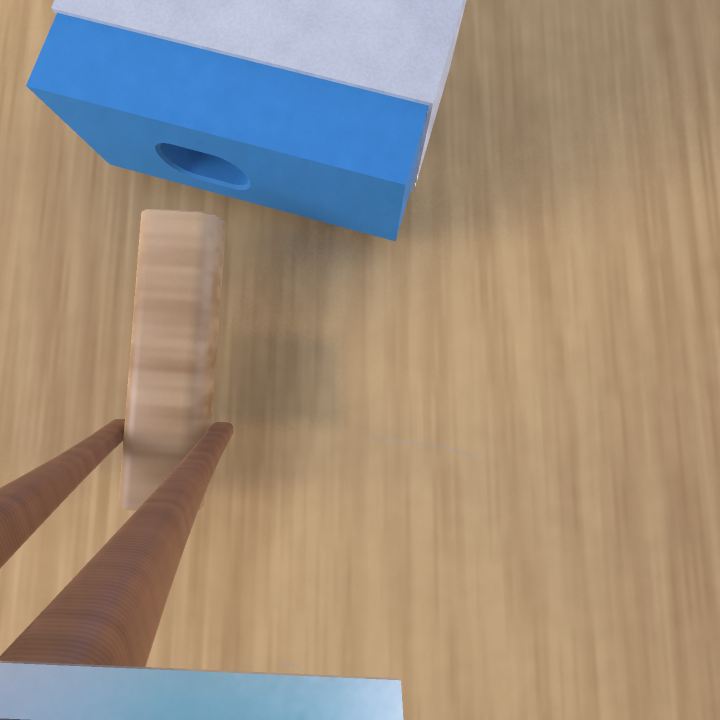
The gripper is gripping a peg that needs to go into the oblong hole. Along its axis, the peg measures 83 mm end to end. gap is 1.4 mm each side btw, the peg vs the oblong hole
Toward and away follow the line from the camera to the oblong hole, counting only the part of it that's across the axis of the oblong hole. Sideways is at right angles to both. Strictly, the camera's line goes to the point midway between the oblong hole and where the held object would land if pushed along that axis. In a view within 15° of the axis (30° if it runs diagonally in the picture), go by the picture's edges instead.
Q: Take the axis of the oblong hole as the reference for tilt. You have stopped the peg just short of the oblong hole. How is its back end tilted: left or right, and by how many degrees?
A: Right, 13°

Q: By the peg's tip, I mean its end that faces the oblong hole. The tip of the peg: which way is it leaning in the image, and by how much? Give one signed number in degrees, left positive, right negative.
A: 13°
